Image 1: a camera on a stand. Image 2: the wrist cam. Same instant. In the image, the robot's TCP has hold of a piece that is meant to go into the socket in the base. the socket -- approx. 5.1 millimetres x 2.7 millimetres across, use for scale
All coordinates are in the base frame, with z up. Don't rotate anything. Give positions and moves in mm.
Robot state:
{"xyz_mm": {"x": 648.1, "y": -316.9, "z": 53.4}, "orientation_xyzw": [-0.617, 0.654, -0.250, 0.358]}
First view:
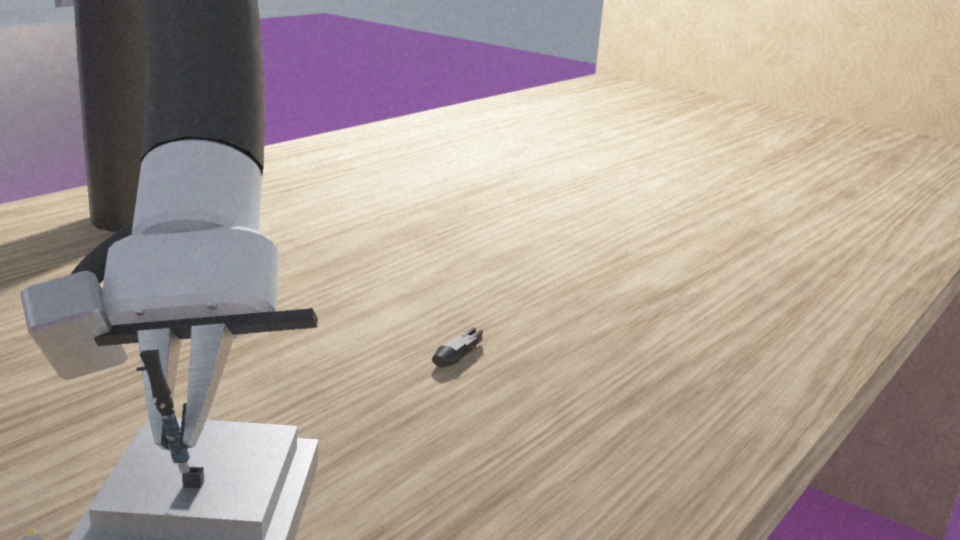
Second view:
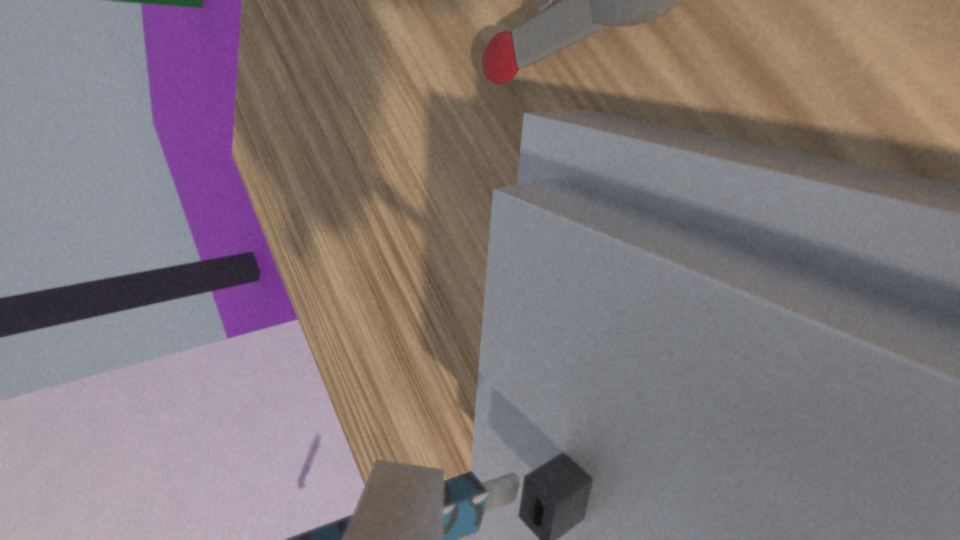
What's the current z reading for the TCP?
53.4 mm
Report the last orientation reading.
[-0.617, 0.654, -0.250, 0.358]
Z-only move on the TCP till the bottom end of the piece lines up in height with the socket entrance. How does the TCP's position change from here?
{"x": 0.0, "y": 0.0, "z": -1.6}
